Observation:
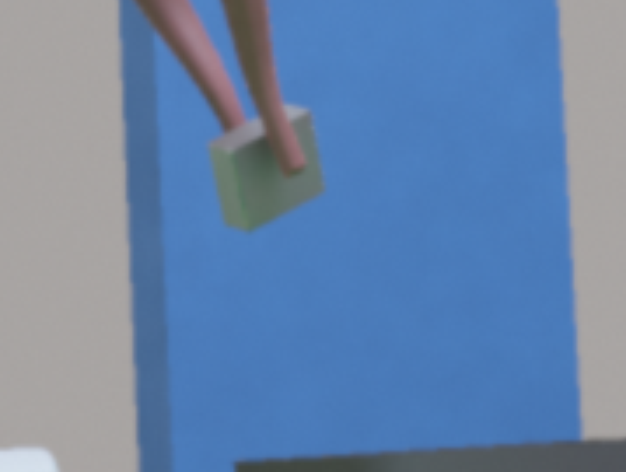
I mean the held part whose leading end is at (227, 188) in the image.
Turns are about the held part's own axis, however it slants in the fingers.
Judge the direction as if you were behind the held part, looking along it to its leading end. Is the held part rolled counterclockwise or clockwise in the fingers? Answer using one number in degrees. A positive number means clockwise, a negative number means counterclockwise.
-18.5

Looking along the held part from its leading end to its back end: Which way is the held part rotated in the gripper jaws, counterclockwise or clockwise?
Clockwise

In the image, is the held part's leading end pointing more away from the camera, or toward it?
Toward

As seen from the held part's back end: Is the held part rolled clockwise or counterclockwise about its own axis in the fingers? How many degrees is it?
Counterclockwise, 18.5 deg
